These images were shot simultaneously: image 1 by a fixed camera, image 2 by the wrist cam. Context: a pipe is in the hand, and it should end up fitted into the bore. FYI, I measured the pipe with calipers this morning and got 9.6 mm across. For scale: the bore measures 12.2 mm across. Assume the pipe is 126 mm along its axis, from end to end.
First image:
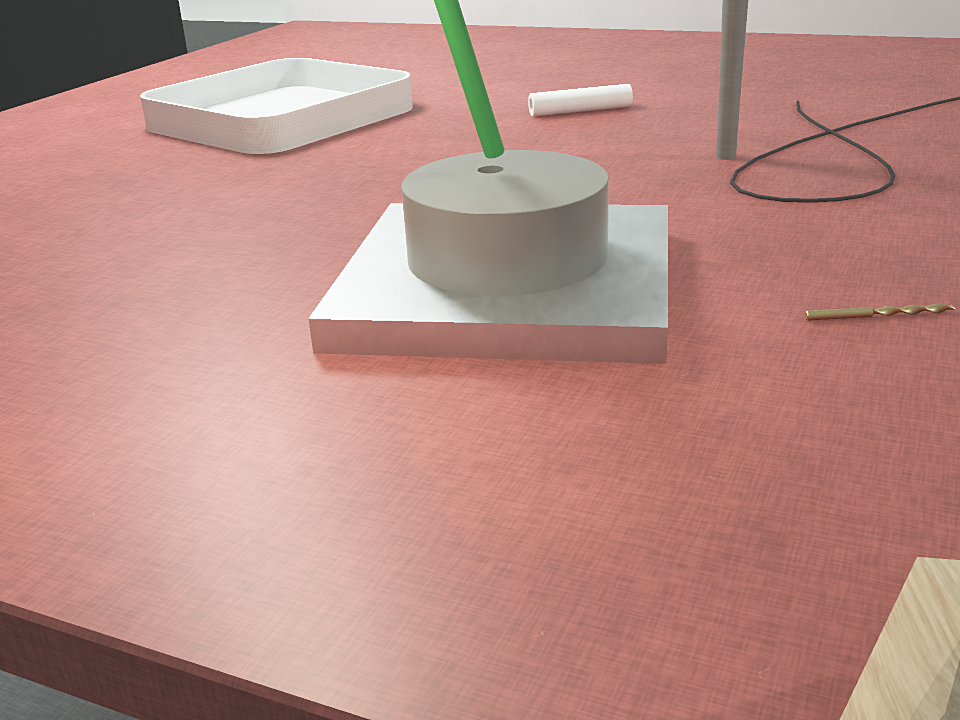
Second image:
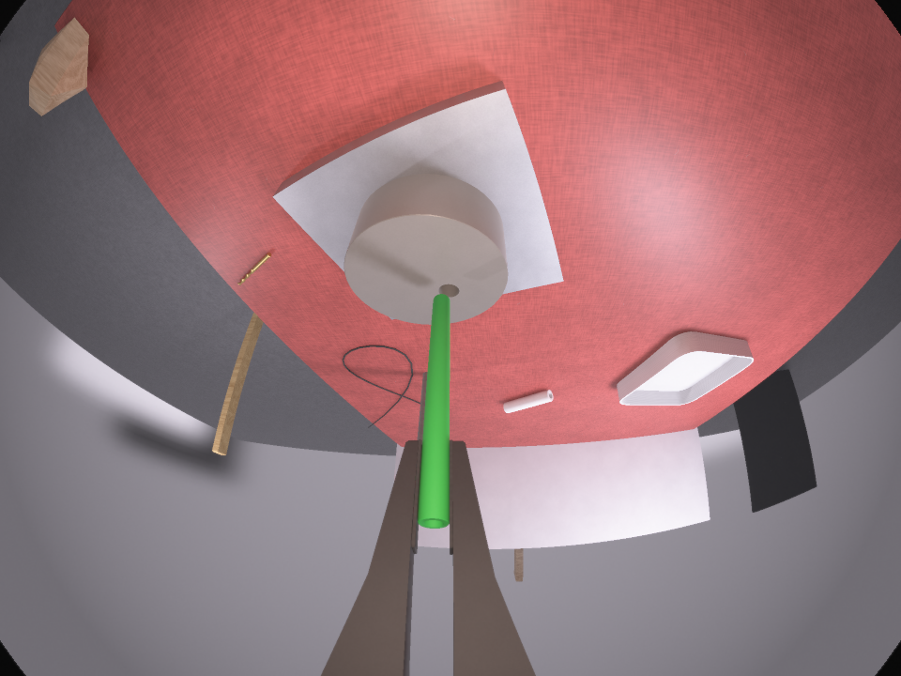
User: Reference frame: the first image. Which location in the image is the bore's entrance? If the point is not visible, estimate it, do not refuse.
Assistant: (490, 169)
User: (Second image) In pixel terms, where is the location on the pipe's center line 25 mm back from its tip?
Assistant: (440, 326)
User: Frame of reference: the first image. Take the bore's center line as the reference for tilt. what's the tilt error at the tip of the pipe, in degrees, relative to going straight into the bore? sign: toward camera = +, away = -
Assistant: -17°
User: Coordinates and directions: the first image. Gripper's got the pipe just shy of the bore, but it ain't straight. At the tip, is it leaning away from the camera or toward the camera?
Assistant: Away
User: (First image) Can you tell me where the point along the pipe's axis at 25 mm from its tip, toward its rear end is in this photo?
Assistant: (479, 105)
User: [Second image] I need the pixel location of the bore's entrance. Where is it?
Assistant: (448, 290)
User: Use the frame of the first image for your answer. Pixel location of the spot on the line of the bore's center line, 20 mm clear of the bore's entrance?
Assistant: (488, 126)
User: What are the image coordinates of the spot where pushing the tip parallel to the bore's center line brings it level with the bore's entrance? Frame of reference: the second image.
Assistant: (442, 288)
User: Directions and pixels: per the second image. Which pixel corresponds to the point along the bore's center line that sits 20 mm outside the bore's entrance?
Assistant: (447, 319)
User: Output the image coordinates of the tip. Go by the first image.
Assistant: (494, 152)
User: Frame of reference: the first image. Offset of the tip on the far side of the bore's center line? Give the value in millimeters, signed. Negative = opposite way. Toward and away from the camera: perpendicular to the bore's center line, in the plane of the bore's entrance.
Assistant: -4
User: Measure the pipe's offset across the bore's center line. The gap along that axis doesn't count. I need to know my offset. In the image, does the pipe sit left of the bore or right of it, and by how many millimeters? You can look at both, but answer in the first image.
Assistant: Right of it, 2 mm
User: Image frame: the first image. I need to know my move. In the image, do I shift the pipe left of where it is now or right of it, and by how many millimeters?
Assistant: Left of it, 2 mm
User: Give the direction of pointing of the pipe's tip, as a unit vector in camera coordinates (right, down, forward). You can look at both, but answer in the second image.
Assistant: [0.00, -0.61, 0.79]
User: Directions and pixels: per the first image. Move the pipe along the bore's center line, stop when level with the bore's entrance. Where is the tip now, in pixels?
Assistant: (495, 171)
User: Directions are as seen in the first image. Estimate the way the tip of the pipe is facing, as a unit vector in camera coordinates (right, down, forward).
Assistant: [0.27, 0.68, 0.68]
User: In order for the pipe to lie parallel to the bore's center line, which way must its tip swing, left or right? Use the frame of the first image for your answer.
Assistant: Left
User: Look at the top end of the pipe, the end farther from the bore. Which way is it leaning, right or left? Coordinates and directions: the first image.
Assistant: Left
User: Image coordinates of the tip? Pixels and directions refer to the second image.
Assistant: (441, 301)
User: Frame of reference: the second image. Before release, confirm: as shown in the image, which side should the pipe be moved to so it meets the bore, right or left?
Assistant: Right
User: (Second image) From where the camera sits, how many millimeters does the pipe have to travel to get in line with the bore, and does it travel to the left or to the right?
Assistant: 4 mm, to the right
